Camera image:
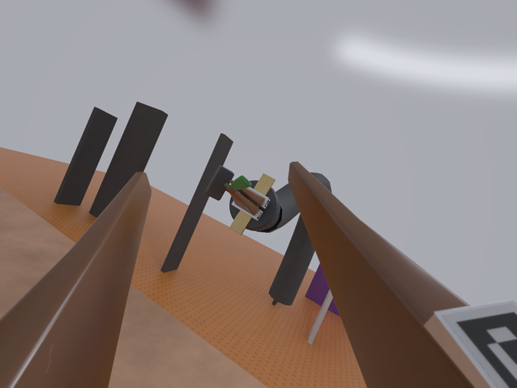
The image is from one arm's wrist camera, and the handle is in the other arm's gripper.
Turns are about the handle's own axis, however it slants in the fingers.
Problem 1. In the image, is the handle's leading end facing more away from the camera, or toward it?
Toward

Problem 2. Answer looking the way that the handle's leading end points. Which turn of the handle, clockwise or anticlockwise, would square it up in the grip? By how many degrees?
10° clockwise

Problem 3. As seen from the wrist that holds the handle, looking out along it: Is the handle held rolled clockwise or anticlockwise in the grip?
Anticlockwise

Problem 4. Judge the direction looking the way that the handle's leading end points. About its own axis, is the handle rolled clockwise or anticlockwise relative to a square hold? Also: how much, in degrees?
10° anticlockwise

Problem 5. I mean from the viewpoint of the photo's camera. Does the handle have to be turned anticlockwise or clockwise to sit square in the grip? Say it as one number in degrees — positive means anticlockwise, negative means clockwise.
10
